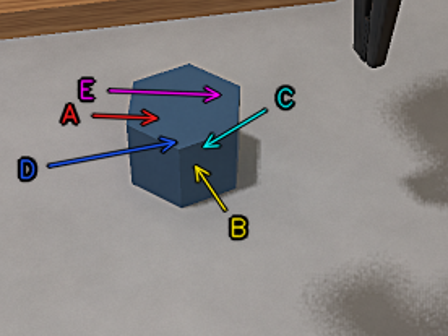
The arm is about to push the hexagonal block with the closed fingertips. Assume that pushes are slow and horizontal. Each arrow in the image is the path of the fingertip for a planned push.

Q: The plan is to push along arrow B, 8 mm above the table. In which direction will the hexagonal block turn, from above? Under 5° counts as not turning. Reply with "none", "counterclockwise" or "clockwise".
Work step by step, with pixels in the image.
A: The push goes from (225, 209) to (196, 166).
In the image, it goes mostly up.
The center of mass is at (185, 135). Projected to the push's height, it's at (186, 153).
The push's line passes through the center of mass.
Pushing up, through the center of mass, slides it with almost no turn.
Answer: none
